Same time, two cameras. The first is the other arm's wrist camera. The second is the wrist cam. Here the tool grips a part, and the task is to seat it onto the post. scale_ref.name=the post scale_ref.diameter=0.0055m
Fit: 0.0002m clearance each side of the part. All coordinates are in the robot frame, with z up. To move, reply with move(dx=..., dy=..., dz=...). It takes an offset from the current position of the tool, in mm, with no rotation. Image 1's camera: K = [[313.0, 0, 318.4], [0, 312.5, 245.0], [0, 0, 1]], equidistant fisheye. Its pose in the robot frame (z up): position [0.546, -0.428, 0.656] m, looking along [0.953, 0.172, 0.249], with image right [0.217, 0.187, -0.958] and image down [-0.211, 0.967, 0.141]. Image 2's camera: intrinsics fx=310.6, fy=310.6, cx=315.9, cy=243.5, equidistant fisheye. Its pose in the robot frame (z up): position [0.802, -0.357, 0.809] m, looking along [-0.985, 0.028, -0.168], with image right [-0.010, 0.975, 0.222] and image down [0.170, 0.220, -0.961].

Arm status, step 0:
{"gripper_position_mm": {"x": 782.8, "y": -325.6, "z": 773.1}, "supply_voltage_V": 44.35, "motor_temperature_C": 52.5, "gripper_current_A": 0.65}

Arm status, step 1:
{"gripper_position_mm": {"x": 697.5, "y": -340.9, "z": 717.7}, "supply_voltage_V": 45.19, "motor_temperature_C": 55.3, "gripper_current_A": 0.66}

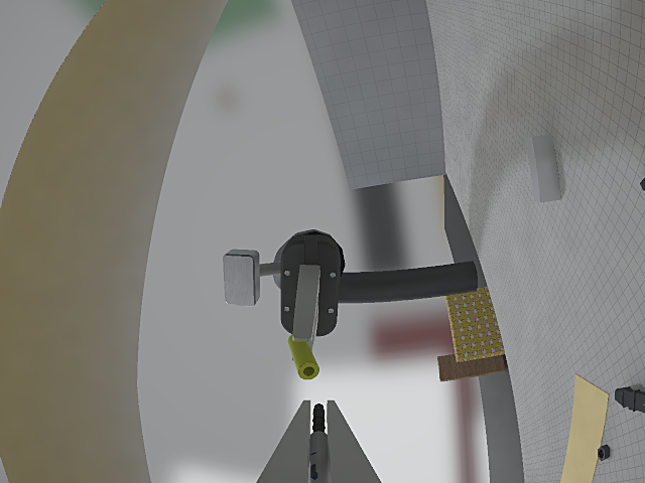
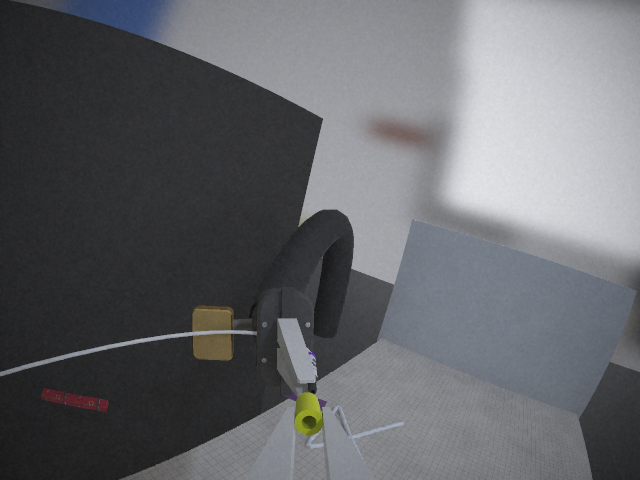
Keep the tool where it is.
move(dx=0.0, dy=0.0, dz=0.0)

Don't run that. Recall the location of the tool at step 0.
{"x": 782.8, "y": -325.6, "z": 773.1}

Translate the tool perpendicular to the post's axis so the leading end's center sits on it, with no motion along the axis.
move(dx=1.0, dy=4.5, dz=-4.2)
